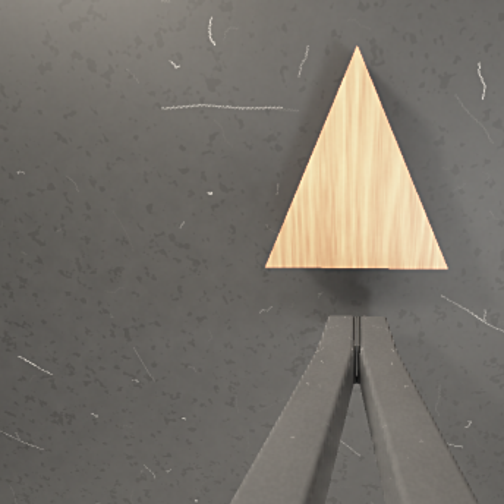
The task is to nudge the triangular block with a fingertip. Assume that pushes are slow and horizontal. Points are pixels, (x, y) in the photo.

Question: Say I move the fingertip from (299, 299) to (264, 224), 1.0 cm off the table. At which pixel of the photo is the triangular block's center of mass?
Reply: (356, 196)

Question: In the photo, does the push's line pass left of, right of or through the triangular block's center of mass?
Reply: Left of it

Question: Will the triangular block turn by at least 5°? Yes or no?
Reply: Yes
